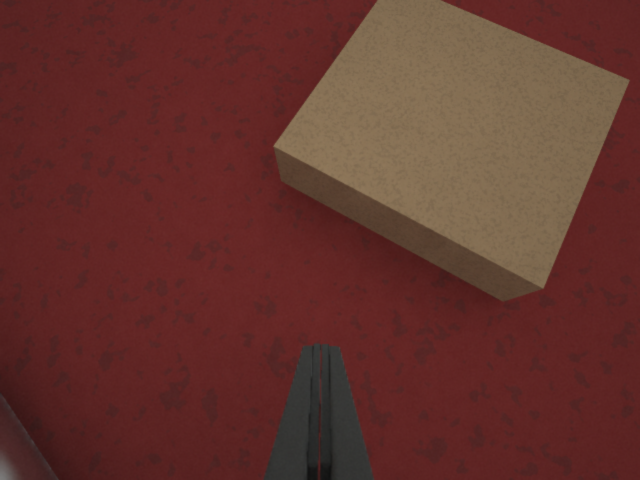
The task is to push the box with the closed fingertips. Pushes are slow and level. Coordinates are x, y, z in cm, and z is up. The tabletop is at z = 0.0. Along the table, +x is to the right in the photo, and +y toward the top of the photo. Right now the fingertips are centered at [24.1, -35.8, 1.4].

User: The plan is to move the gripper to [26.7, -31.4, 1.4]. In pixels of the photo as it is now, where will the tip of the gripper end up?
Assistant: [417, 185]

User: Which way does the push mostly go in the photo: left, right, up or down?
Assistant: up

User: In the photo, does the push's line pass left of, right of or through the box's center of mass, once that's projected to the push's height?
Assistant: Through it

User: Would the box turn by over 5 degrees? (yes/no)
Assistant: no
